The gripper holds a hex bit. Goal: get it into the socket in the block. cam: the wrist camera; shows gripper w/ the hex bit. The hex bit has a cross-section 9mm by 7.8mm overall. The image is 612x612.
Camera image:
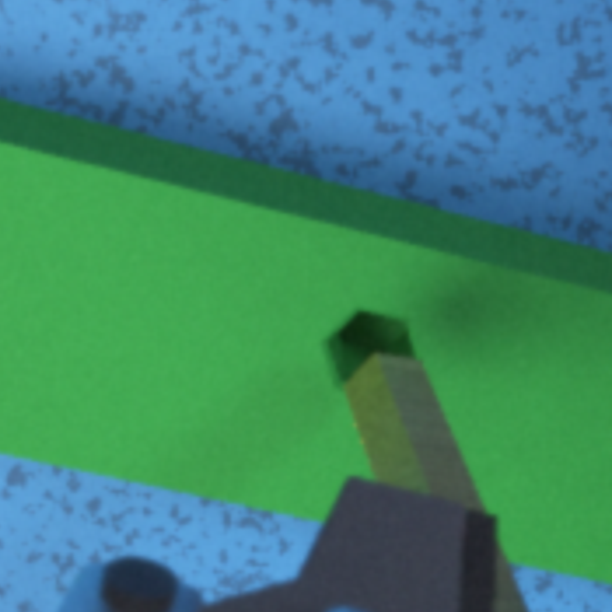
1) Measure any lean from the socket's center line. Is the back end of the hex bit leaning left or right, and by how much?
Right, 10°
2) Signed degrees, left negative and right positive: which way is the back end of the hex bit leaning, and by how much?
+10°
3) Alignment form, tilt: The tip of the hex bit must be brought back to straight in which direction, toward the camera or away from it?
The tip must be brought back 3° away from the camera.
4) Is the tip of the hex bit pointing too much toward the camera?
Yes
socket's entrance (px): (372, 354)
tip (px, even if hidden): (387, 390)
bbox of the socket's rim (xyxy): [328, 313, 416, 393]
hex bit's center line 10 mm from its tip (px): (407, 441)
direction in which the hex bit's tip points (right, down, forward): [-0.25, -0.57, 0.78]
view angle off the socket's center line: 24 degrees
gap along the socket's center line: 11.2 mm
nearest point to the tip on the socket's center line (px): (373, 402)
